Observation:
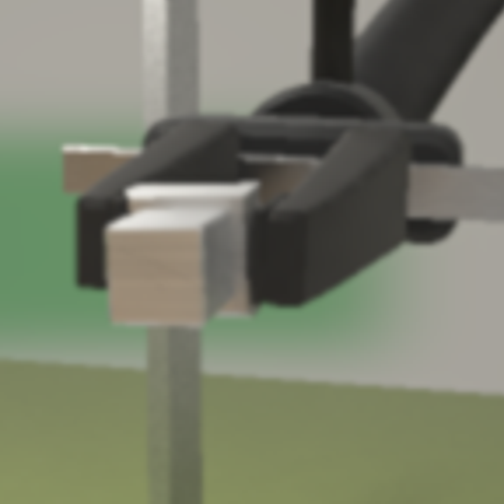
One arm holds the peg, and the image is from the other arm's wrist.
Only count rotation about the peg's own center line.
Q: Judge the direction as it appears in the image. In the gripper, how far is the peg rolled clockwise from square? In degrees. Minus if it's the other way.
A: -4
